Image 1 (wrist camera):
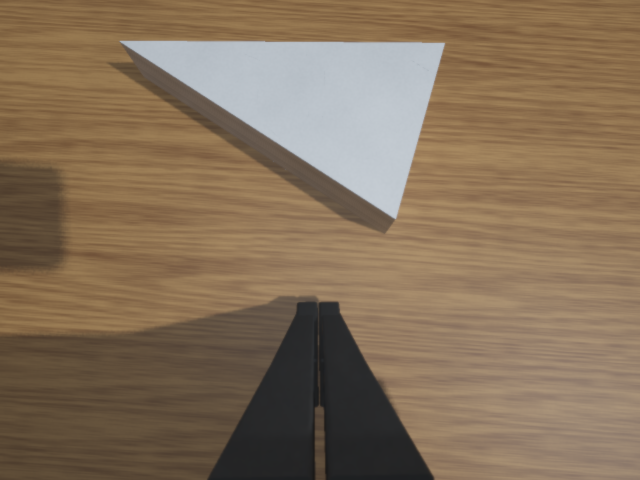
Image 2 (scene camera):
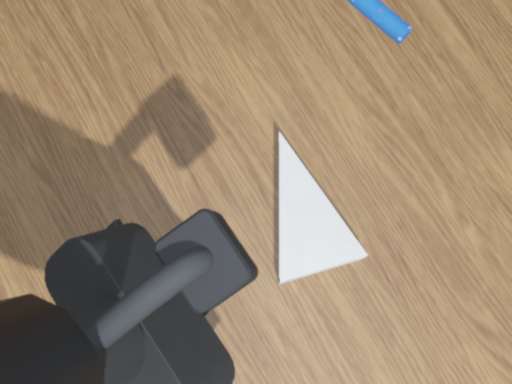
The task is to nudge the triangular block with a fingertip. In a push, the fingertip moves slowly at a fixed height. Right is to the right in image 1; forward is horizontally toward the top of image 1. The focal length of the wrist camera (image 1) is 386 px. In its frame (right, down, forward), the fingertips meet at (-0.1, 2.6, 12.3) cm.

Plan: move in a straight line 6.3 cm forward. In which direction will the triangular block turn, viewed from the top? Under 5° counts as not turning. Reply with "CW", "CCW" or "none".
CCW
